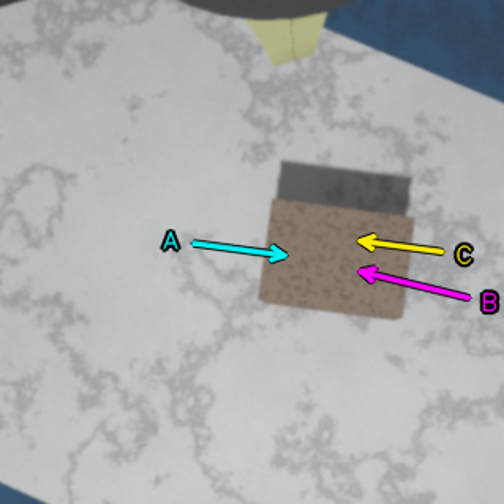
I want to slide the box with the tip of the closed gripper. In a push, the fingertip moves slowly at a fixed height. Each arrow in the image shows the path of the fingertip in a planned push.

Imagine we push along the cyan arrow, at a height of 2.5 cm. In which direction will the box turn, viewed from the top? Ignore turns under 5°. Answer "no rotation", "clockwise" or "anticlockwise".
no rotation
